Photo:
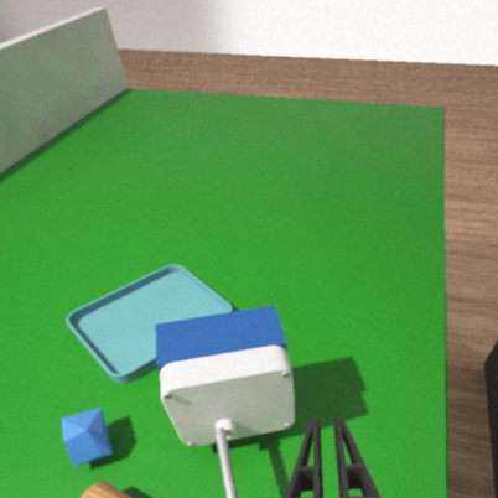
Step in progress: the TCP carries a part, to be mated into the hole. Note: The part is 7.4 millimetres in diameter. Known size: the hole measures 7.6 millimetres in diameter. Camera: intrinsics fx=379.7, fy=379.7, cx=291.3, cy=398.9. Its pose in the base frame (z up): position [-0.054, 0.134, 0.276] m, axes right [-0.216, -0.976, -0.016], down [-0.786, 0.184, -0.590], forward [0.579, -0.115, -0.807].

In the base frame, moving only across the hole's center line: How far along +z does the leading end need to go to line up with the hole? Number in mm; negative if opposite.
-8.0
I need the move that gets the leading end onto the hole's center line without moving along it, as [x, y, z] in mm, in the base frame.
[0.0, -3.6, -8.0]
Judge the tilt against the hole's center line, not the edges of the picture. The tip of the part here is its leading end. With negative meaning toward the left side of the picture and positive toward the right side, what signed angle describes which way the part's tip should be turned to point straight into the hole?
+2°
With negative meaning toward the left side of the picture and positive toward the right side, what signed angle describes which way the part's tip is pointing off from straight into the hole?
-2°
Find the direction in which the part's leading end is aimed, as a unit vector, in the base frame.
[1.00, 0.04, -0.01]
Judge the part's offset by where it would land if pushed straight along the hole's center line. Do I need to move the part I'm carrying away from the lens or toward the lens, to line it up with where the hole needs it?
I need to move it away from the lens.
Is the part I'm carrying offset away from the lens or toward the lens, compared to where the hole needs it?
It's offset toward the lens.
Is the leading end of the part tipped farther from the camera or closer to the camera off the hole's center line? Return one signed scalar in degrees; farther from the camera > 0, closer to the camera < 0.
1
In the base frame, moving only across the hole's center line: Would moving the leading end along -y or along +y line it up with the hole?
-y
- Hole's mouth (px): (226, 434)
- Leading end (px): (219, 430)
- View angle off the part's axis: 56°
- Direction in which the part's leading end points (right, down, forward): [-0.26, -0.77, 0.58]
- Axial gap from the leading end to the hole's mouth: 0.3 mm
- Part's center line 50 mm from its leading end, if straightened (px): (228, 496)
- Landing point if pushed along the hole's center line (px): (219, 429)
